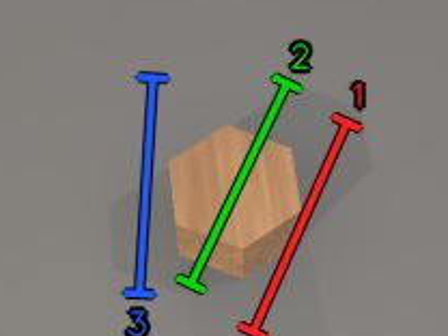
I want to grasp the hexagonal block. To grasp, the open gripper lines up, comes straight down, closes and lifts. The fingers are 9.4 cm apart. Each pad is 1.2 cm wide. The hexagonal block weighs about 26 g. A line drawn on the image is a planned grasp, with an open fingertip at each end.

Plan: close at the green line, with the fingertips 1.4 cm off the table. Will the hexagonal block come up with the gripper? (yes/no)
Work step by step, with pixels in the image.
Open fingertips: [190, 284] and [286, 83]
Way in: clear.
The fingers overlap it by 1.0 cm from their tips.
Width at the pads: 4.5 cm
Once gripped, the pads press on it head-on.
Weight: about 26 g
Center of mass: [234, 202], 0.1 cm horizontally from the middle of where it's gripped
The pads can hold that.
Answer: yes
